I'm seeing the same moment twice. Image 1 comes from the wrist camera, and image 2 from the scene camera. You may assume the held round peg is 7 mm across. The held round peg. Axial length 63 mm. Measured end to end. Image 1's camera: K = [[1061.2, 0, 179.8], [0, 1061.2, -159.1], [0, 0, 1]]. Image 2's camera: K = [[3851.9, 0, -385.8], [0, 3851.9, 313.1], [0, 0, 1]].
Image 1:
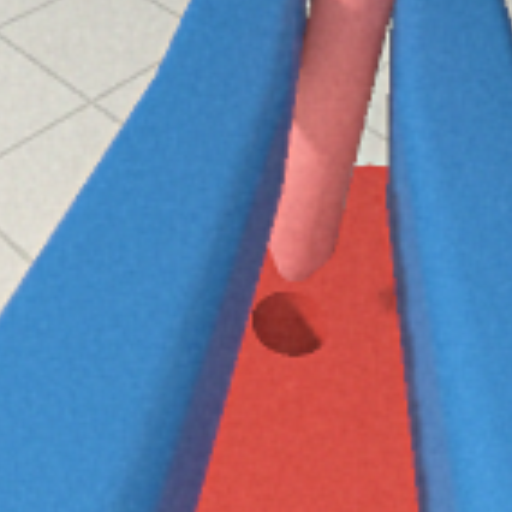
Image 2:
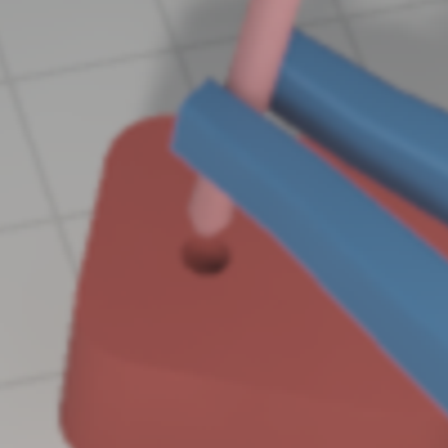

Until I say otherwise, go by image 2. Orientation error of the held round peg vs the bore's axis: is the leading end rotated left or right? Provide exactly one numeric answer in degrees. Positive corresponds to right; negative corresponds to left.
-4.0

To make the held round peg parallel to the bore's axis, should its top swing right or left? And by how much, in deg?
Left, 4.0°

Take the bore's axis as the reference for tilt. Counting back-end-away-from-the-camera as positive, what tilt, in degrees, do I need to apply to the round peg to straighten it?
-3.8 degrees

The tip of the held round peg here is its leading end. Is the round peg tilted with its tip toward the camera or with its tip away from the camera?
It's tilted 3.8° with its tip toward the camera.

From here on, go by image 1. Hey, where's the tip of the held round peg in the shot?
(294, 267)

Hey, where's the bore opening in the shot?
(290, 322)

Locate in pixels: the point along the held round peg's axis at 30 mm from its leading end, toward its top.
(344, 32)

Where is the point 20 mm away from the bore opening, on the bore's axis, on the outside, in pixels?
(302, 174)

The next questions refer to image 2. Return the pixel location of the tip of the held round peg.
(205, 227)

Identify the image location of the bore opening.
(205, 255)

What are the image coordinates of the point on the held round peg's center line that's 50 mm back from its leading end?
(268, 20)

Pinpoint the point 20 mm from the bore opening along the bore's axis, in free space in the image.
(219, 181)

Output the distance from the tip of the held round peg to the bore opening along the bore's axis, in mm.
6.8 mm

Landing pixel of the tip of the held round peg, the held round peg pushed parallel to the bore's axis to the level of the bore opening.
(201, 252)

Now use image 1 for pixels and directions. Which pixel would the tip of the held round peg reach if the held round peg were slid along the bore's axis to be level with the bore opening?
(290, 315)
